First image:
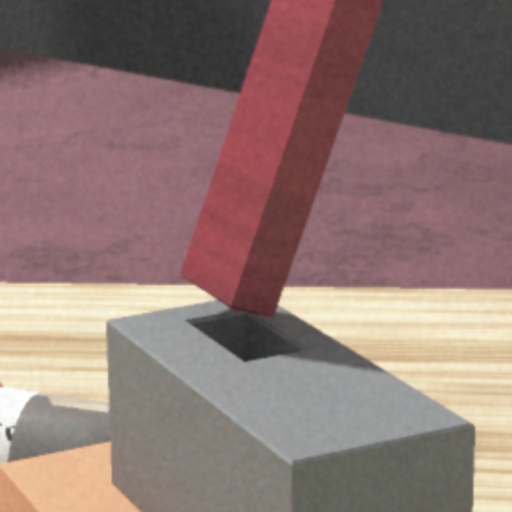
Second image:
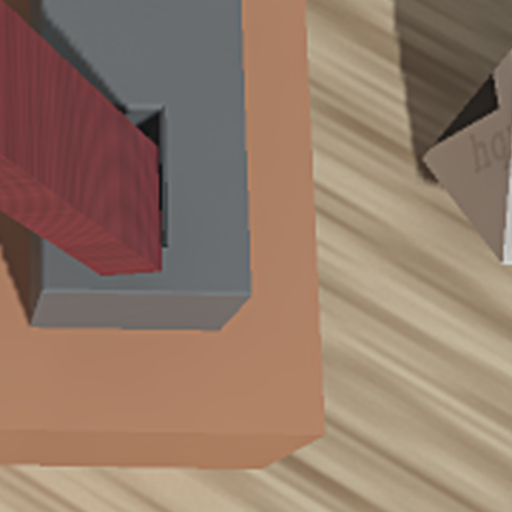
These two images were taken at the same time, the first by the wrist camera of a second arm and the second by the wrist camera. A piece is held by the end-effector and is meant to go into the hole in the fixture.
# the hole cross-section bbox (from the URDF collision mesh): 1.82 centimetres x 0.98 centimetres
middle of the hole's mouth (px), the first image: (245, 334)
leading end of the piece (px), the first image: (225, 297)
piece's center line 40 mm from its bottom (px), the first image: (308, 51)
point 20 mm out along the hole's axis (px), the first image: (244, 209)
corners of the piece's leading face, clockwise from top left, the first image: (183, 278), (219, 286), (268, 317), (231, 308)
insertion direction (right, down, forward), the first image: [0.07, 0.96, 0.27]
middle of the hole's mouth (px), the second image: (125, 174)
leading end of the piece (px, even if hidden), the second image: (130, 212)
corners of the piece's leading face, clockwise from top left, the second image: (103, 157), (154, 152), (158, 268), (107, 272)
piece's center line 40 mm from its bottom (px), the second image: (33, 134)
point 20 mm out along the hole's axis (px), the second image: (141, 135)
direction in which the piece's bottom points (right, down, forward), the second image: [0.37, 0.29, 0.88]
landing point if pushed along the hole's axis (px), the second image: (127, 219)
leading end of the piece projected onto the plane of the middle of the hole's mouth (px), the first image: (225, 321)

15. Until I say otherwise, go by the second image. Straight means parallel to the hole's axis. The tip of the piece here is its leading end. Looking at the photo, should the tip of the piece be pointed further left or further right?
It should be pointed further left.

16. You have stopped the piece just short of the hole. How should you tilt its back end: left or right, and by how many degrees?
Right, 21.5°

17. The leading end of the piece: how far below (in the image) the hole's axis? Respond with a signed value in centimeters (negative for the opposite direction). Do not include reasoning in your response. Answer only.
0.6

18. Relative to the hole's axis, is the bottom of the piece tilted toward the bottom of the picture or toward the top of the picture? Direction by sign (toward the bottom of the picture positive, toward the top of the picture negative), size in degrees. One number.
0.6

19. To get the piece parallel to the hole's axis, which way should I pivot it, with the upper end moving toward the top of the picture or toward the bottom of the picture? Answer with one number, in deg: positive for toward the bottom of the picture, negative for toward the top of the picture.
0.6

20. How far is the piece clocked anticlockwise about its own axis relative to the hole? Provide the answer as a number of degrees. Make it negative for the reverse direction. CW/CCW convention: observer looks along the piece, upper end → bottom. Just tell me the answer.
1.0

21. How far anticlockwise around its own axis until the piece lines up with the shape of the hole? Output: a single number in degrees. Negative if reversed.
-1.0

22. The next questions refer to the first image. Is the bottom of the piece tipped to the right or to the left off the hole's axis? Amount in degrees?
left, 19.0°
